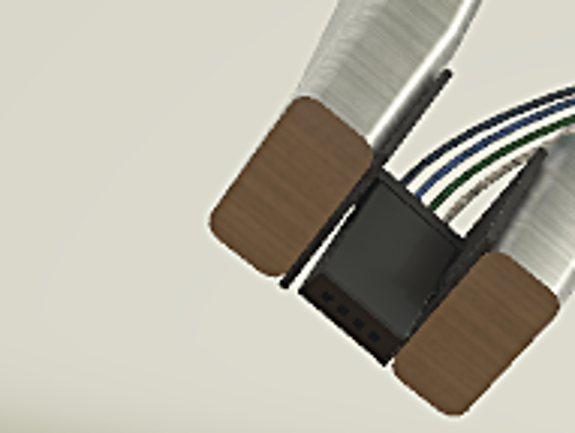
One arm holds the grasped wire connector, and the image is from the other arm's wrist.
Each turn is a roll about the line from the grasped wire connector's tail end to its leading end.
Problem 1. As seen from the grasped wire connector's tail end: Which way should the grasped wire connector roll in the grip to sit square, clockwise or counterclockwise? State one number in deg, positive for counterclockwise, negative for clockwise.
-4

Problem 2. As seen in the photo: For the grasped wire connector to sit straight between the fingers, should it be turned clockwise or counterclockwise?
counterclockwise
